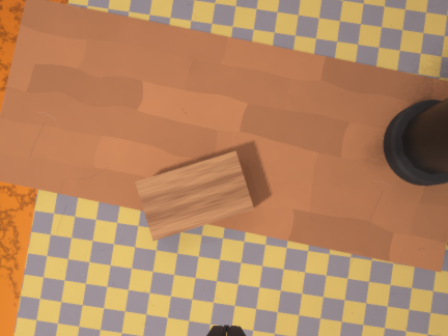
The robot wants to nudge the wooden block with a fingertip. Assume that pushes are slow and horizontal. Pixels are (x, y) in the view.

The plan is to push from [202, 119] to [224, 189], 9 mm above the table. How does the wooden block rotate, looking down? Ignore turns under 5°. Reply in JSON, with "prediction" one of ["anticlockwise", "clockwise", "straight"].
{"prediction": "clockwise"}

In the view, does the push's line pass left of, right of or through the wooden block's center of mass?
Right of it

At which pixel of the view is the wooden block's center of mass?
[196, 196]

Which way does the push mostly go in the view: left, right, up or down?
down
